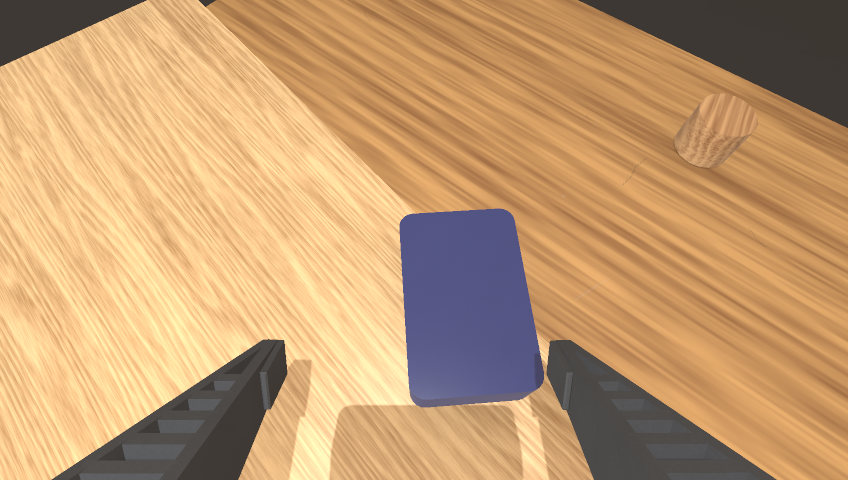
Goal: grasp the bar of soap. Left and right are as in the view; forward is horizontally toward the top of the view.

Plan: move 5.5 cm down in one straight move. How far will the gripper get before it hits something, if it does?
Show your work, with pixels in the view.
Path of the gripper's tip: [417, 356] to [417, 384]
Height above the table: 5.3 cm to -0.2 cm
After 2.5 cm, a finger hits the bar of soap at [535, 385].
Answer: About 2.5 cm

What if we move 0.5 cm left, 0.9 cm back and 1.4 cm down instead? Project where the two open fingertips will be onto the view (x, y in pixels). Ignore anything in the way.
[278, 391] and [525, 391]

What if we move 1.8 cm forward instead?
[293, 306] and [541, 307]
